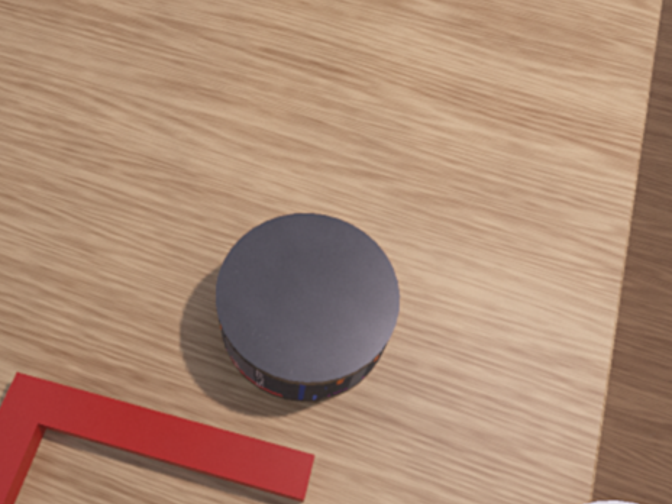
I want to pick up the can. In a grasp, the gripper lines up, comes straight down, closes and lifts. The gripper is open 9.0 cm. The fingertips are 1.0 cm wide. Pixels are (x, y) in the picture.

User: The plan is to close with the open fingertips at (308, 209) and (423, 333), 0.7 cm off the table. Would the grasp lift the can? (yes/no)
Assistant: no
